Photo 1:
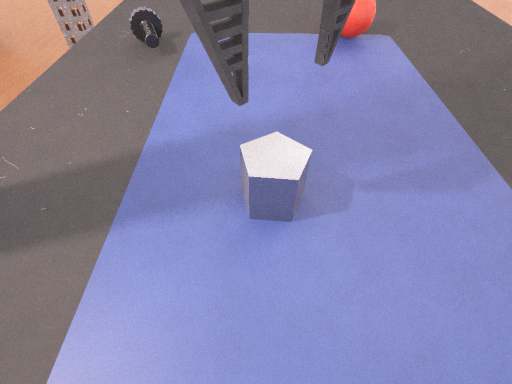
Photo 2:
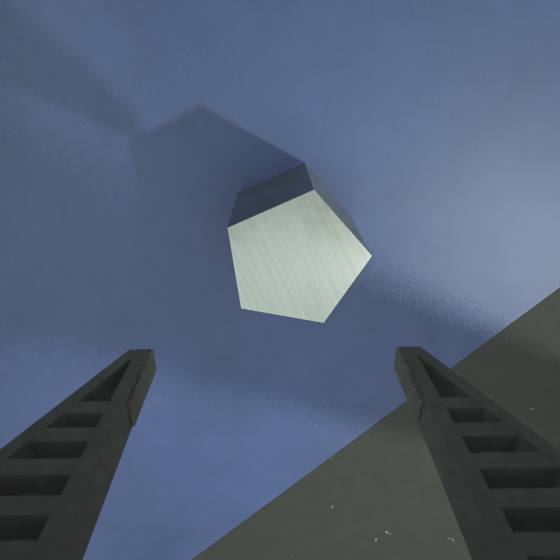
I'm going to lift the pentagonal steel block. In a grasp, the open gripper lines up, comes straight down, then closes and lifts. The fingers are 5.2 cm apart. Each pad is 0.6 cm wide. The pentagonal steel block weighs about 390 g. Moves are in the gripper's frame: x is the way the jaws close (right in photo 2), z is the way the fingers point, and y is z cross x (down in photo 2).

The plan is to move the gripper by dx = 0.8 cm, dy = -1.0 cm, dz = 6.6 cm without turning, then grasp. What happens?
It's held firmly, and lifts cleanly.

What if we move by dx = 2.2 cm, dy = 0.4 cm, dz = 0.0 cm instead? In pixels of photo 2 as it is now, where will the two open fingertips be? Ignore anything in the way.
[259, 374] and [493, 371]

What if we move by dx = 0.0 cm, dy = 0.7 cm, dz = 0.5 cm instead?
[163, 369] and [386, 367]

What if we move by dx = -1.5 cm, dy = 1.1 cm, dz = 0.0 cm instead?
[94, 400] and [322, 397]

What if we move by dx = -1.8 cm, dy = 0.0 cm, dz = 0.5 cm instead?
[79, 347] and [309, 344]

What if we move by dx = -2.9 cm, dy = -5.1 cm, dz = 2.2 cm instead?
[10, 95] and [260, 95]

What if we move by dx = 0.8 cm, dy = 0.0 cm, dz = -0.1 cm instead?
[192, 363] and [435, 360]

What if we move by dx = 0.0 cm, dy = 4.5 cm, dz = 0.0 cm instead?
[177, 498] and [375, 495]
